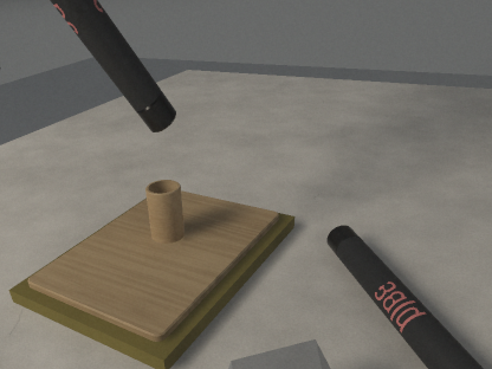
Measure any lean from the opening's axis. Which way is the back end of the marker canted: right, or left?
It's canted left.
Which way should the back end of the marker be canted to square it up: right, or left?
It should be canted right.
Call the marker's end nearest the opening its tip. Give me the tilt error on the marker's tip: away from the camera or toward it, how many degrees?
Away from the camera, 8°
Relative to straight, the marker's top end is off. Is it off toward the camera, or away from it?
toward
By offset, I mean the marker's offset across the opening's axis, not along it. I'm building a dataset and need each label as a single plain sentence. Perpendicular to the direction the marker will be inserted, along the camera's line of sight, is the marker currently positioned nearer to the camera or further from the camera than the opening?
It is positioned nearer to the camera.
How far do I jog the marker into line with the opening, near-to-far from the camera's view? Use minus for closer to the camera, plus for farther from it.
+5 mm
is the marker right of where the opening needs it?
yes
